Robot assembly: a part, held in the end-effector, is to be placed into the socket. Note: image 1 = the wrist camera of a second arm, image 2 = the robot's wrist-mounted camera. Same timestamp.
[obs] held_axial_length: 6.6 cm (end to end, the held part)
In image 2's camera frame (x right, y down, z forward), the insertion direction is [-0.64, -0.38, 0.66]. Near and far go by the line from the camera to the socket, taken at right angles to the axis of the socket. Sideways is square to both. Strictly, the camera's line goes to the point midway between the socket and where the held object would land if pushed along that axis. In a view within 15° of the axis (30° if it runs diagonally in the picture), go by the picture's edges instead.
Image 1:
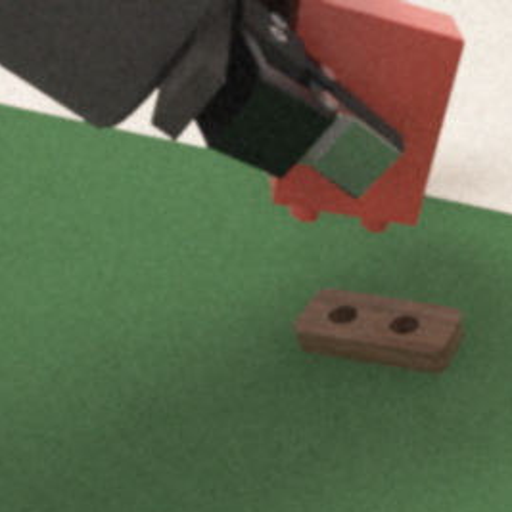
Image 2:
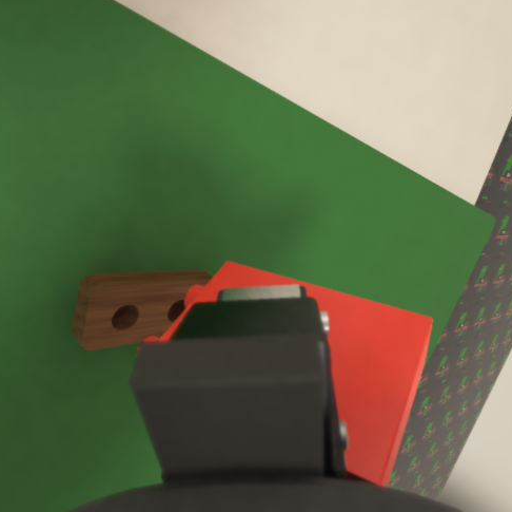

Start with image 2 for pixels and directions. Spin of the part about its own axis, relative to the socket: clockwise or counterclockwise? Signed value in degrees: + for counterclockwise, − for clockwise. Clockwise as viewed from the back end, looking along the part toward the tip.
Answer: 31.3

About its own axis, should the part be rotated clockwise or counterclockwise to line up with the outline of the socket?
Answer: Clockwise

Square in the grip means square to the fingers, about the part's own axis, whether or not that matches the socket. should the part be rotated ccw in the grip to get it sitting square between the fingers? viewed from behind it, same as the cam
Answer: no

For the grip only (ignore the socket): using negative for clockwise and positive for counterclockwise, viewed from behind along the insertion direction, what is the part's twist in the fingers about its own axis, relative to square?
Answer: 4.7°

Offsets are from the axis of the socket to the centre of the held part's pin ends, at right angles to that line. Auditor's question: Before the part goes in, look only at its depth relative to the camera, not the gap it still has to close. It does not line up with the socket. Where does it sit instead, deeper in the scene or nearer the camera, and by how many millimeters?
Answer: Nearer the camera, 17.9 mm

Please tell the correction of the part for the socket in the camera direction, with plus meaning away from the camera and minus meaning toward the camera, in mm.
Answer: +17.9 mm

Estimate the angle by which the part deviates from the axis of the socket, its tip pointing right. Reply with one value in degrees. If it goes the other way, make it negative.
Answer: -19.3

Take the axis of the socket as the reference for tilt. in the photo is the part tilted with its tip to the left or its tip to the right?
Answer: left

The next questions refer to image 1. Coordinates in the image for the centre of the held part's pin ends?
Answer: (339, 221)

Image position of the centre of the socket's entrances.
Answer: (373, 319)

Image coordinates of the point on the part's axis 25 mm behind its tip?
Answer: (354, 148)

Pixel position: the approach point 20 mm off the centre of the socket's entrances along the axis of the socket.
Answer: (361, 268)

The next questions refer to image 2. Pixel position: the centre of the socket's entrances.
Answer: (153, 314)

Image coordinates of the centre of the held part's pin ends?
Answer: (170, 322)

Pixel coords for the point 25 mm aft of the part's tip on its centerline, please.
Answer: (245, 350)

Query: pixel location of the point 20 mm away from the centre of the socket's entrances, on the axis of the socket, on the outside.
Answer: (183, 344)

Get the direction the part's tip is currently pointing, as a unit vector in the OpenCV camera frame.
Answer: [-0.87, -0.22, 0.43]

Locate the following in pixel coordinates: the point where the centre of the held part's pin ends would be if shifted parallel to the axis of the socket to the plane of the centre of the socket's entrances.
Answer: (128, 281)

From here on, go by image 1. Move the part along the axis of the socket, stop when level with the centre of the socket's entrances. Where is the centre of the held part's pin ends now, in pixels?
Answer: (356, 290)
